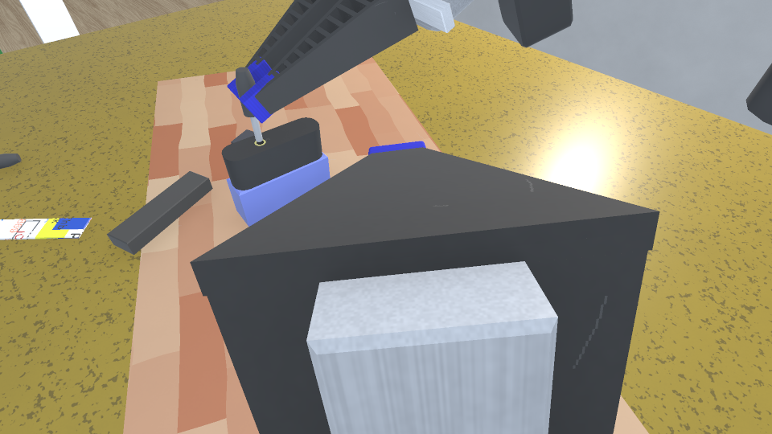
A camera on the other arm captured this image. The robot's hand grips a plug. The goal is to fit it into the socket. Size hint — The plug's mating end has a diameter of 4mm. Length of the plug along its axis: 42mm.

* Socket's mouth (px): [260, 142]
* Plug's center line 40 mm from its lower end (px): [243, 74]
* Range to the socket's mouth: 24.9 cm
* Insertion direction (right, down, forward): [-0.01, 0.71, 0.71]
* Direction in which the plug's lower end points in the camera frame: [0.01, 0.73, 0.69]
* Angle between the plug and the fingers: 63 degrees
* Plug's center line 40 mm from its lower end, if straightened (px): [244, 75]
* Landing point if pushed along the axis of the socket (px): [260, 142]
